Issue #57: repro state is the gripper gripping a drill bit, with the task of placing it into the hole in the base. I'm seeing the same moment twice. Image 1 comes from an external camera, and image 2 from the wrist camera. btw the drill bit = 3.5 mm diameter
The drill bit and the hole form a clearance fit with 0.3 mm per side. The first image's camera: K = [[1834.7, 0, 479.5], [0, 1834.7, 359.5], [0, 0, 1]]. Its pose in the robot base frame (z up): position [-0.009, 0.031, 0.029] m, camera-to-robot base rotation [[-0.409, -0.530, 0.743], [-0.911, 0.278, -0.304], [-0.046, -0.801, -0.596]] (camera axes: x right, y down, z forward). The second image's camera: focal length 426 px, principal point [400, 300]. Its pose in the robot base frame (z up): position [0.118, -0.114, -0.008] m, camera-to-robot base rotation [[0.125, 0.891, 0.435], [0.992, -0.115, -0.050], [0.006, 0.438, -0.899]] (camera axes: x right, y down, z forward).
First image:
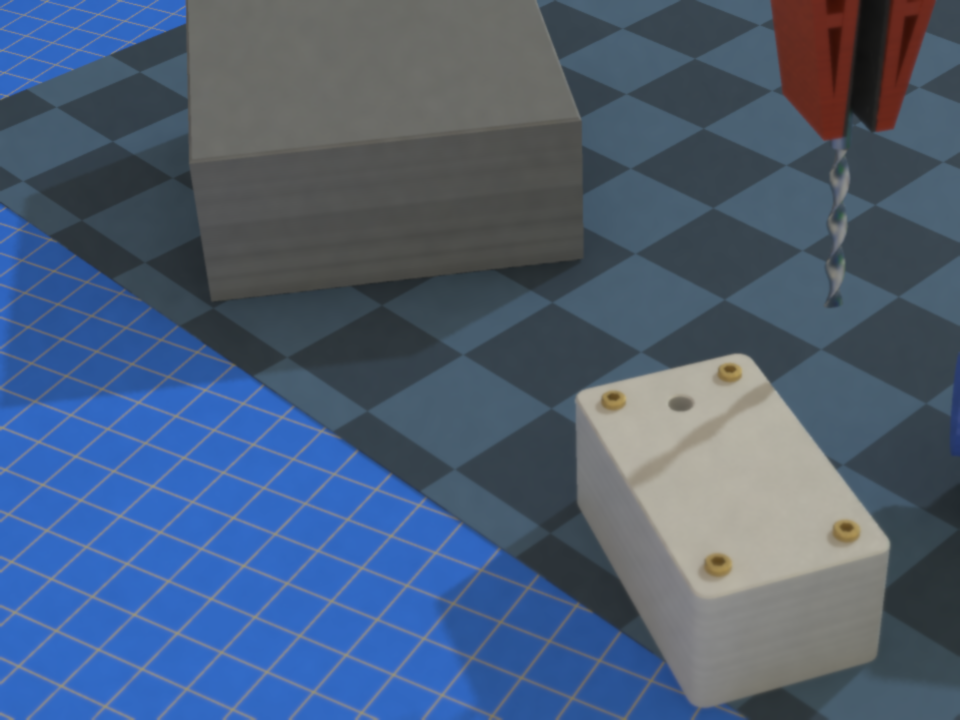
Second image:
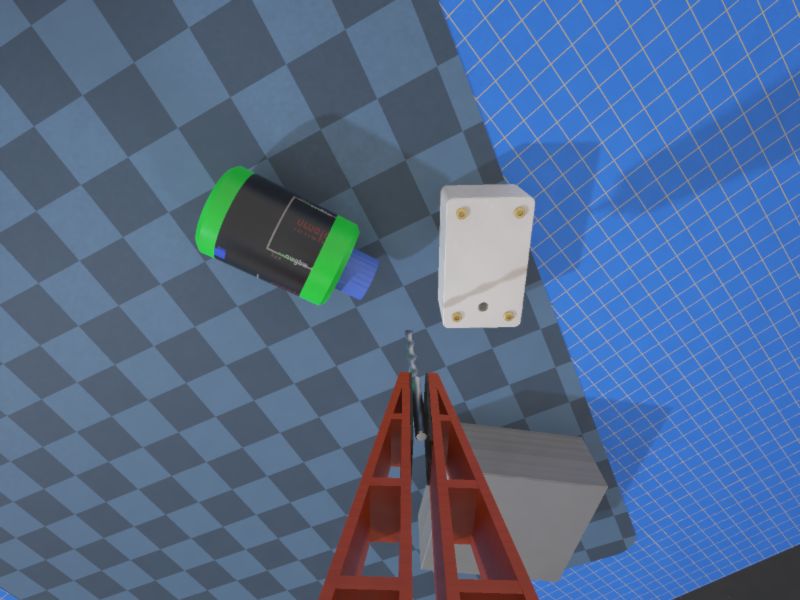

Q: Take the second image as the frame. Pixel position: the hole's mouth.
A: [483, 307]
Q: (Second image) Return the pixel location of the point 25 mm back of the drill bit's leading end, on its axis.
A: [413, 368]
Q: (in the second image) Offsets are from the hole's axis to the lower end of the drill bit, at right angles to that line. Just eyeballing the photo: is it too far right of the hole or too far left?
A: It's too far left.
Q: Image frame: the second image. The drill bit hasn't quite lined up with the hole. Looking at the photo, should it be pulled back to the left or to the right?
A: It should be pulled back to the right.
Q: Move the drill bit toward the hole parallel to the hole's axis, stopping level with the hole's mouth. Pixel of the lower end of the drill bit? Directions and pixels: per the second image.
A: [408, 321]
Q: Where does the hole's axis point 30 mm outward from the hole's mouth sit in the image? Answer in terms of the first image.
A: [684, 251]
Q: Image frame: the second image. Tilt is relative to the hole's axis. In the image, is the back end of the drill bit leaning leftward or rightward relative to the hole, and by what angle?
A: Rightward, 2.0°
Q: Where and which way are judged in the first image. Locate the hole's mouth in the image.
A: [680, 402]
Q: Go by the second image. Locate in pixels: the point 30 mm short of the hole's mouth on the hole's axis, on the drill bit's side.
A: [499, 347]
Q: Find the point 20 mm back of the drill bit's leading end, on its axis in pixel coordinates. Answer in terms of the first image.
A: [837, 205]
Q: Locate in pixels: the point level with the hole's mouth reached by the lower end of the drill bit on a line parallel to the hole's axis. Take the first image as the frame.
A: [830, 343]
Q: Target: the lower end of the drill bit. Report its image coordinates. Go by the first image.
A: [833, 304]
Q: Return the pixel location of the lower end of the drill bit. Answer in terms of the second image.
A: [409, 331]
